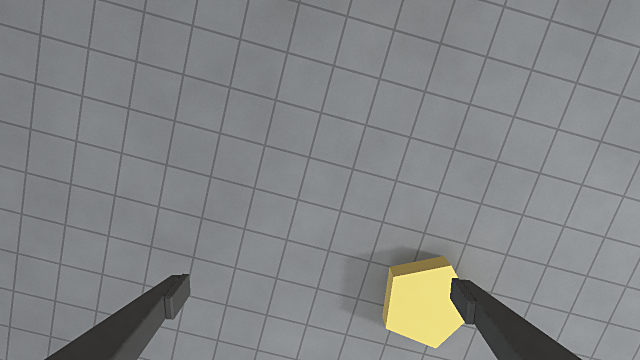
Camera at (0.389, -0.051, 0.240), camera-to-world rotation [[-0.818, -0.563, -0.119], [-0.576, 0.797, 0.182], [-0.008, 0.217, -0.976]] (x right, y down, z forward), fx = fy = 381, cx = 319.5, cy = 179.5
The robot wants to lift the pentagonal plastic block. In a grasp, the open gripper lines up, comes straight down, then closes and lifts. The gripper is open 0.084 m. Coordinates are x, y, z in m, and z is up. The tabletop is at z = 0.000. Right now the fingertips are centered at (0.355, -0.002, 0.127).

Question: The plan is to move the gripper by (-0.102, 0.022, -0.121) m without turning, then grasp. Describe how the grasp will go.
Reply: It's held firmly, and lifts cleanly.
